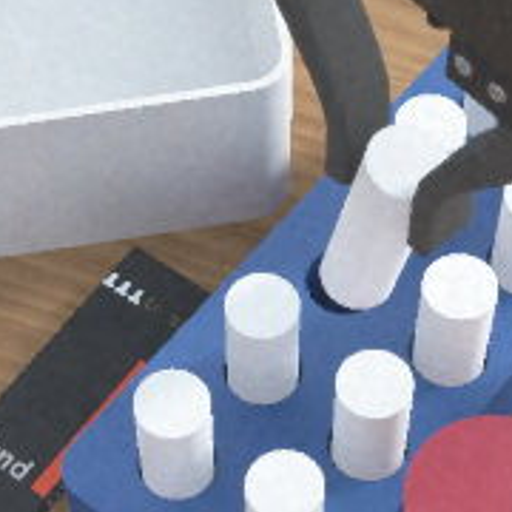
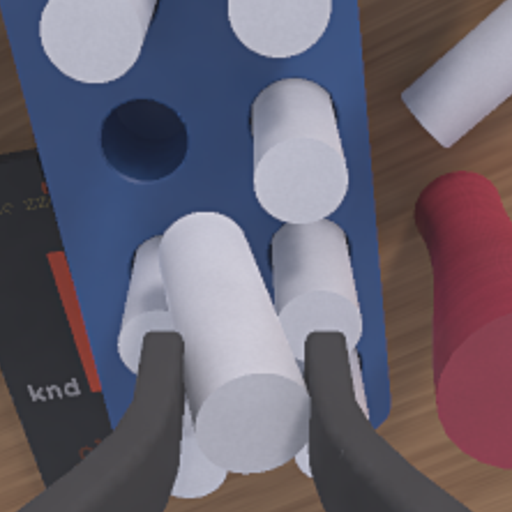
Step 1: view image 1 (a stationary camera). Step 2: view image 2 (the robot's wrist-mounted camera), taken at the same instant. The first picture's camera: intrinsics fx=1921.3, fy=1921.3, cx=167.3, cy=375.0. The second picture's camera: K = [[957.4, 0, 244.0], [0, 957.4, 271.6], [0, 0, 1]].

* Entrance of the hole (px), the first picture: (343, 280)
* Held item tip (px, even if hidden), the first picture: (356, 276)
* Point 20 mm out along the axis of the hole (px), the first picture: (346, 238)
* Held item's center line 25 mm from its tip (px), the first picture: (377, 229)
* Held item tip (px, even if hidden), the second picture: (202, 251)
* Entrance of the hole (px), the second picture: (144, 142)
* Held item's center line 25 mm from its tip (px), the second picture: (221, 314)
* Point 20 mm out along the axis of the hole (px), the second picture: (135, 179)
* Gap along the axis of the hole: 30.4 mm
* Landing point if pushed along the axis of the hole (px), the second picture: (207, 186)
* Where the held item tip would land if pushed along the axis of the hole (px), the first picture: (351, 339)
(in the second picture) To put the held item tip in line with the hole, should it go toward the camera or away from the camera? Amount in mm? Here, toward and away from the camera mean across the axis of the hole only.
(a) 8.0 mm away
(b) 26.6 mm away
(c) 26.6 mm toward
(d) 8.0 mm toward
d
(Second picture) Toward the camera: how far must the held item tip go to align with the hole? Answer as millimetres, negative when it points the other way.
8.0
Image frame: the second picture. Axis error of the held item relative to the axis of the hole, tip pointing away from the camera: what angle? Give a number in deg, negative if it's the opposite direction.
3.7
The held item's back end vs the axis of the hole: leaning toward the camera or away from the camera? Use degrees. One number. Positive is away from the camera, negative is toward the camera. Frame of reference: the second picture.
-3.7
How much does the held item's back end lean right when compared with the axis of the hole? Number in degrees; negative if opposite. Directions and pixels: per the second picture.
9.4
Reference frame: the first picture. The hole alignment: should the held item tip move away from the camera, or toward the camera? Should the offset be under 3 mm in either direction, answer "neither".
Away
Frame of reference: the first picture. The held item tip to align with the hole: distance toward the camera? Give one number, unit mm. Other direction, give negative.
-16.9
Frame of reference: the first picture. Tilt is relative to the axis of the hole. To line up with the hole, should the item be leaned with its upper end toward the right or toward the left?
Its upper end should be leaned toward the left.
